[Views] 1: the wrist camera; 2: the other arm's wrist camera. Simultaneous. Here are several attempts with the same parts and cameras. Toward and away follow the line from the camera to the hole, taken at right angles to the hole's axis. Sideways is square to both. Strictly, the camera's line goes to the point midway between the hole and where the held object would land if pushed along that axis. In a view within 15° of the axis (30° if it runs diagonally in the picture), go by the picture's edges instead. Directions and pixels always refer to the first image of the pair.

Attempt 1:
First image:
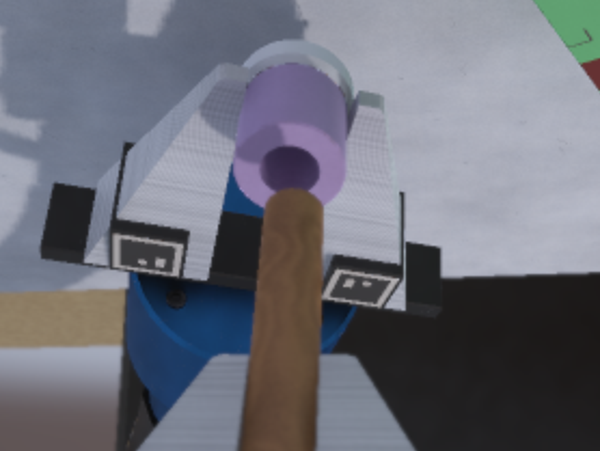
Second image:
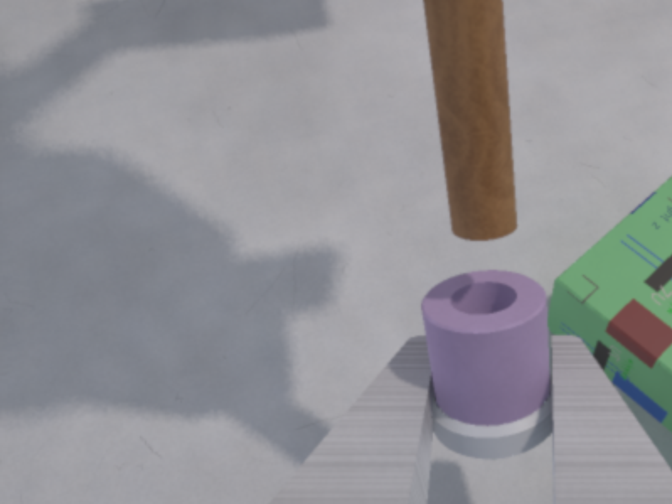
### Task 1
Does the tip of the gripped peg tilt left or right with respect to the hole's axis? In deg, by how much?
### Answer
0.0°
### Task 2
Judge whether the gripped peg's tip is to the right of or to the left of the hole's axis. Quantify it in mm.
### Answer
Right, 1.3 mm
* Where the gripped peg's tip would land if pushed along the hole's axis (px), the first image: (296, 169)
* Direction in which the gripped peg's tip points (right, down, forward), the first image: [0.01, -0.76, 0.65]

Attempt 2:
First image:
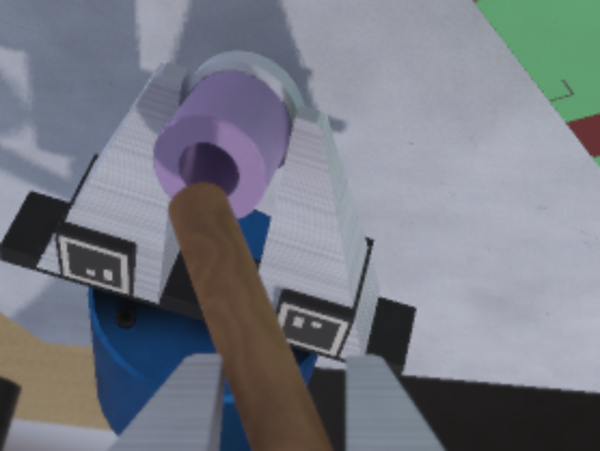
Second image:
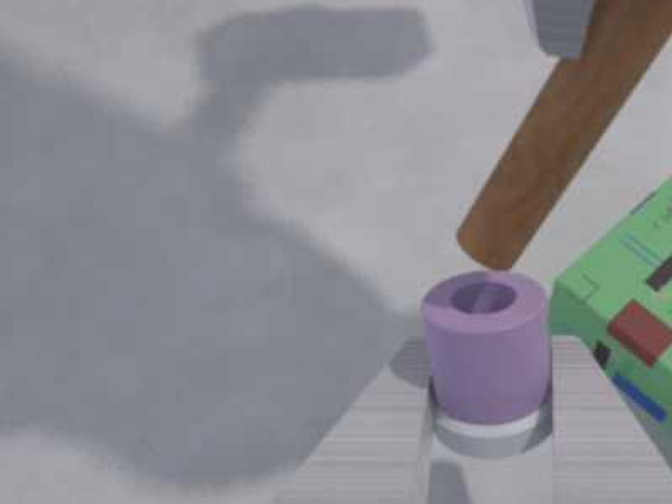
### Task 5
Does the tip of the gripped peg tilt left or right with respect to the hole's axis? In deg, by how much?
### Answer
Left, 33.7°
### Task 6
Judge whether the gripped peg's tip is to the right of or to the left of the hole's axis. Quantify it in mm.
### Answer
Right, 1.5 mm
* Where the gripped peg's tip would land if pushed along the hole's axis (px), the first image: (214, 179)
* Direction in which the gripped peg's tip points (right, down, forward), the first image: [-0.35, -0.77, 0.54]

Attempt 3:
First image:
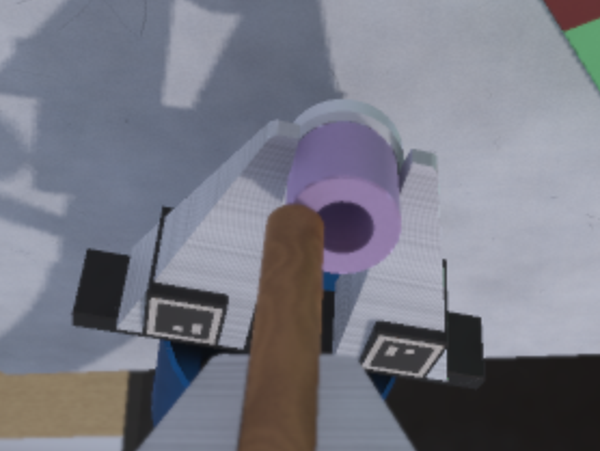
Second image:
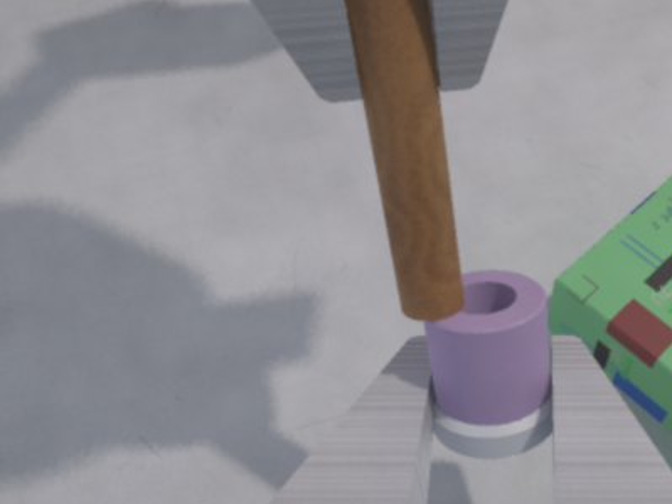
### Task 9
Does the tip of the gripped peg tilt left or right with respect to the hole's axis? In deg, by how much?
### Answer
0.0°
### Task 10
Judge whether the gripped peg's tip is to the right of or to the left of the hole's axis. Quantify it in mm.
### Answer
Left, 8.3 mm
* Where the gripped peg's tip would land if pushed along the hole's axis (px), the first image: (295, 228)
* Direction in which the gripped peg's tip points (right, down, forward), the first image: [0.01, -0.68, 0.73]

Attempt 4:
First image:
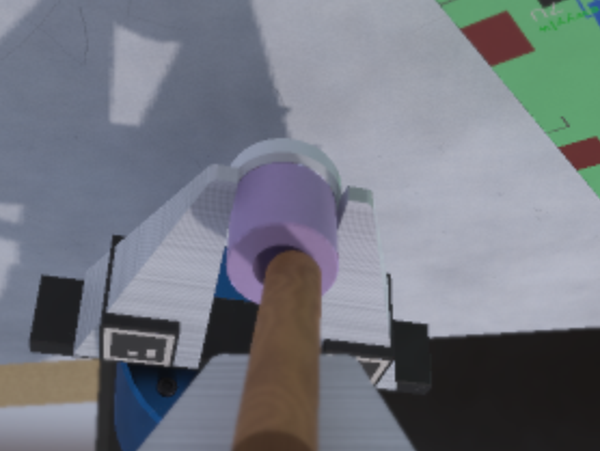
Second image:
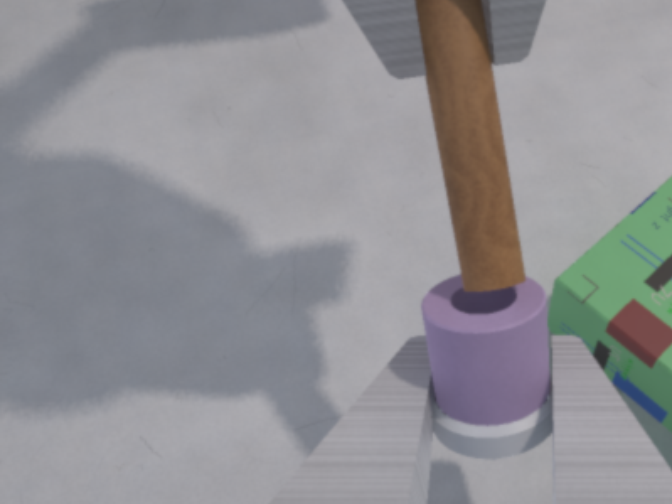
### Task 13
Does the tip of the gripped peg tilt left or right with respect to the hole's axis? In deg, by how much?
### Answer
Right, 2.5°
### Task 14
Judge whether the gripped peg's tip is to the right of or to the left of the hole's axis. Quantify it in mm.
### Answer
Right, 2.0 mm
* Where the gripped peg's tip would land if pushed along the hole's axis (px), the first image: (293, 269)
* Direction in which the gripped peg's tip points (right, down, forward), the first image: [0.00, -0.44, 0.90]
